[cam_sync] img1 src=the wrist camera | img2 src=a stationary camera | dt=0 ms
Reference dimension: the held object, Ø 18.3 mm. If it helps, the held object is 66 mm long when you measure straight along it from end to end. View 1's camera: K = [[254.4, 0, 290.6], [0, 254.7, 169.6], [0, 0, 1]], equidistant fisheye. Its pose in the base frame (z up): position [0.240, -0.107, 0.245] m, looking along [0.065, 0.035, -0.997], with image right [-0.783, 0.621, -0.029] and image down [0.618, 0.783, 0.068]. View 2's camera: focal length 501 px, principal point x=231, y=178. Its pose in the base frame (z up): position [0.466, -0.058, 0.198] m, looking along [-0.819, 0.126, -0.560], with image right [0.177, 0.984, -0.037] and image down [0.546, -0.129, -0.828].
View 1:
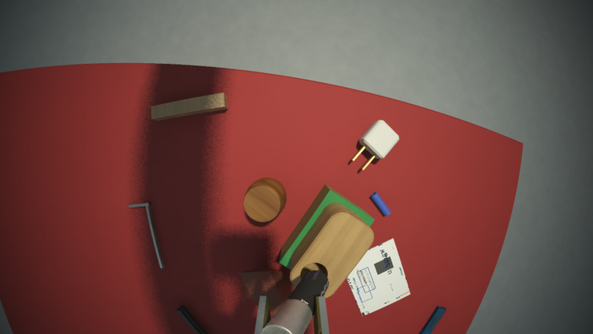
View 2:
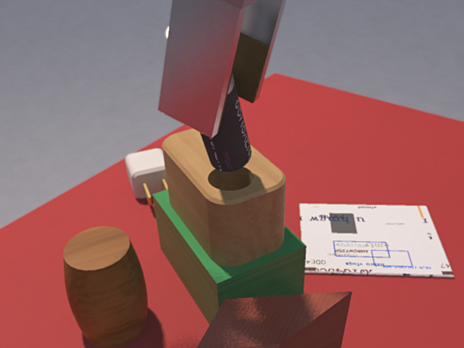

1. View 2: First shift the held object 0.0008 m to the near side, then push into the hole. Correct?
Not yet. Tilt the held object's rear end 9.5° right and 17.0° to the far side, pivoting on its leading end. Then make that move, and push it straight in.
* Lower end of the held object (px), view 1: x=316, y=281
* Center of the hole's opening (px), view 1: x=314, y=274
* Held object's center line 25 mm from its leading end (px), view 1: x=304, y=299
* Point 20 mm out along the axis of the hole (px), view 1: x=315, y=288
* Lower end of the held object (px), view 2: x=230, y=155
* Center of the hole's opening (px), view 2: x=230, y=177
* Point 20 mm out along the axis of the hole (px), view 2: x=228, y=137
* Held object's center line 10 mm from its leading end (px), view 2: x=225, y=140
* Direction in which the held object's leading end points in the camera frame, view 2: [0.19, 0.61, 0.77]
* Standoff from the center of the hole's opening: 0.0106 m
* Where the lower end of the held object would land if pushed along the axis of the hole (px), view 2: x=231, y=176
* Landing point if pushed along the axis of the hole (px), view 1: x=315, y=274
